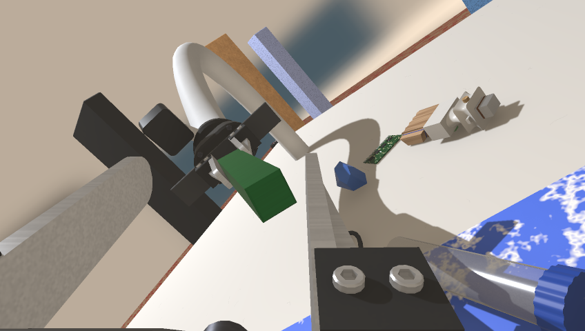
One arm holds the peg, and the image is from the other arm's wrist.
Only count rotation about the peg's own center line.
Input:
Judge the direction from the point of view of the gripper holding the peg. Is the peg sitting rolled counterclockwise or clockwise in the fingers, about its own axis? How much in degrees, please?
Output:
15° counterclockwise
